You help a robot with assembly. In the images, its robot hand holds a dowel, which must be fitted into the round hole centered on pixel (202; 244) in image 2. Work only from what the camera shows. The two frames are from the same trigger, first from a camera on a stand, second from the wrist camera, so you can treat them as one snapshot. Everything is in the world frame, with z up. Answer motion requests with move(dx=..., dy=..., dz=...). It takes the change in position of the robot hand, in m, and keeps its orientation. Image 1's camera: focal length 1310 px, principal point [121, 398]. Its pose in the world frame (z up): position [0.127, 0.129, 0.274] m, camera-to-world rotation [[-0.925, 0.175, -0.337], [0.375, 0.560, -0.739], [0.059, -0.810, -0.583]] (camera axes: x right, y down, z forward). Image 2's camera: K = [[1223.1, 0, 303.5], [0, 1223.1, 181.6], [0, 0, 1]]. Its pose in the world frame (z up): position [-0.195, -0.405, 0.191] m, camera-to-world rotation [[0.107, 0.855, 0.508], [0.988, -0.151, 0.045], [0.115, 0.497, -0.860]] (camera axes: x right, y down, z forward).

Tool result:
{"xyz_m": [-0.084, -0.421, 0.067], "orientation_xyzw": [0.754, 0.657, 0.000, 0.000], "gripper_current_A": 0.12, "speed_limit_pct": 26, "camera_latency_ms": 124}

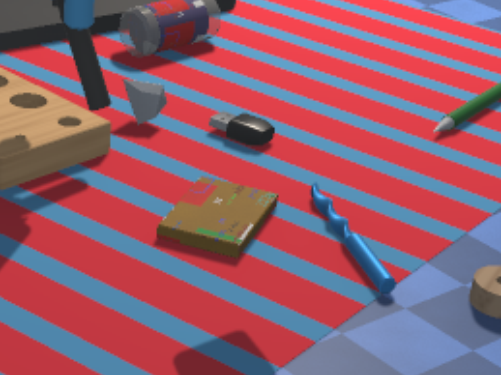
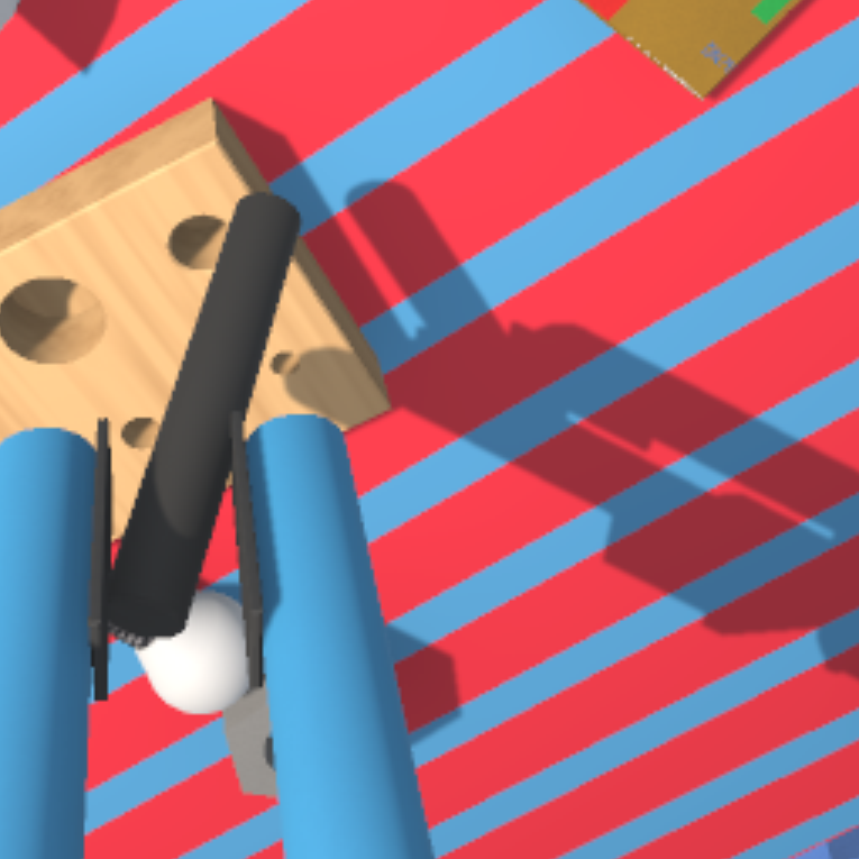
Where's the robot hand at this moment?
[-0.084, -0.421, 0.067]
